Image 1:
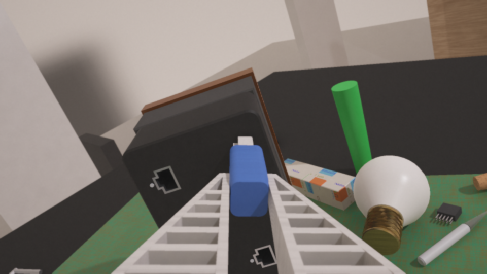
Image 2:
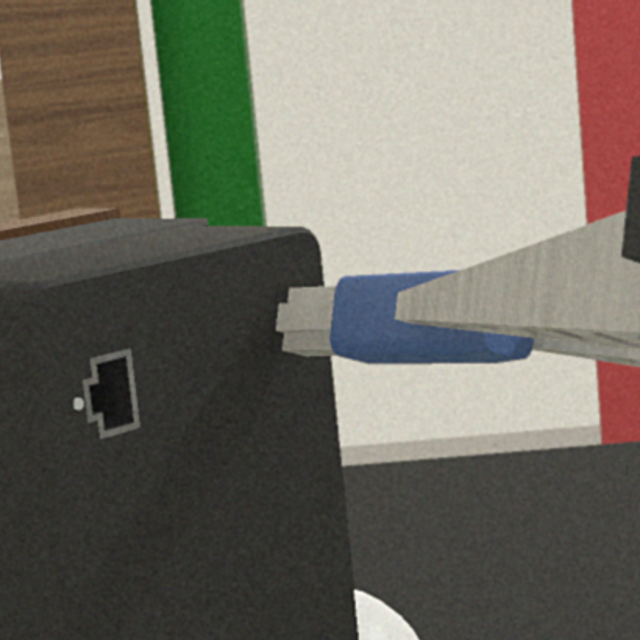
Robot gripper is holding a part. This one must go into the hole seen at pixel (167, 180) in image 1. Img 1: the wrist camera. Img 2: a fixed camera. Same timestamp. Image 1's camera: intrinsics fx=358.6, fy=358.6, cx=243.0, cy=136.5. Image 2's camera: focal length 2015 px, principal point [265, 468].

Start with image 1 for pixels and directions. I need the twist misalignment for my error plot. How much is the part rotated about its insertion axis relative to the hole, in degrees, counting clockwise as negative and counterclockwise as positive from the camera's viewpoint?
-21°
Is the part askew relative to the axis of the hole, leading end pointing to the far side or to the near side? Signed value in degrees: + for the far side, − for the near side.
4
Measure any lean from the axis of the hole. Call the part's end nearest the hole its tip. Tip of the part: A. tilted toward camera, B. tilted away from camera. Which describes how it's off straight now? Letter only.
B
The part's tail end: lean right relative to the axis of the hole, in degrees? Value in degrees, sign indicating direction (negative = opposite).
-1
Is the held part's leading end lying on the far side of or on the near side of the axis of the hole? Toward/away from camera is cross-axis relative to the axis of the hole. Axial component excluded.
Near side
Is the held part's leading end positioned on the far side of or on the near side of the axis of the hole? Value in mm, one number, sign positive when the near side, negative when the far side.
25.2
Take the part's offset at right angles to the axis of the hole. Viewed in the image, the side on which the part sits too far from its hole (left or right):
Right
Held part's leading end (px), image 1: [244, 147]
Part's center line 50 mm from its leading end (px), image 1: [249, 198]
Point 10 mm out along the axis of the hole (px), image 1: [163, 190]
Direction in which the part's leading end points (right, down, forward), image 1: [-0.03, -0.33, 0.94]
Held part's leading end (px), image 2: [297, 322]
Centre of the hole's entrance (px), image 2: [115, 393]
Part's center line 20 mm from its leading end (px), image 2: [377, 320]
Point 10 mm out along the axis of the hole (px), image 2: [153, 397]
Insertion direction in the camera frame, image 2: [-0.70, -0.09, 0.71]
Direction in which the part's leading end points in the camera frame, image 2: [-0.70, -0.03, 0.71]
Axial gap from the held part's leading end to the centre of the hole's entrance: 2.6 mm
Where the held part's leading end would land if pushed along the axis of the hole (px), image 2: [287, 321]
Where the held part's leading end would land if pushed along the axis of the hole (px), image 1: [244, 145]
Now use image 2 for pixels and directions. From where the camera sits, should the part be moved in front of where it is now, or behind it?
in front
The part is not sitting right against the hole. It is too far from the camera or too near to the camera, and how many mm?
Too far from the camera, by 40.5 mm.
